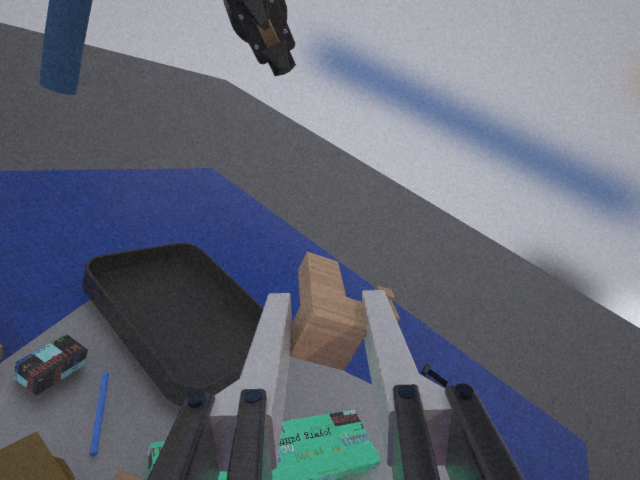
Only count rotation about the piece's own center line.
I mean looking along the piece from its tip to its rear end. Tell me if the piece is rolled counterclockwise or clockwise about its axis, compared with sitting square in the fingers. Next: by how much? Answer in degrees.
26 degrees counterclockwise

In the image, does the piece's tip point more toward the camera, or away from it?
Away

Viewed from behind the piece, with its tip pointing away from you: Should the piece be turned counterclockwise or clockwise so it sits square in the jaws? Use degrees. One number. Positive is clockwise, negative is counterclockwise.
-26
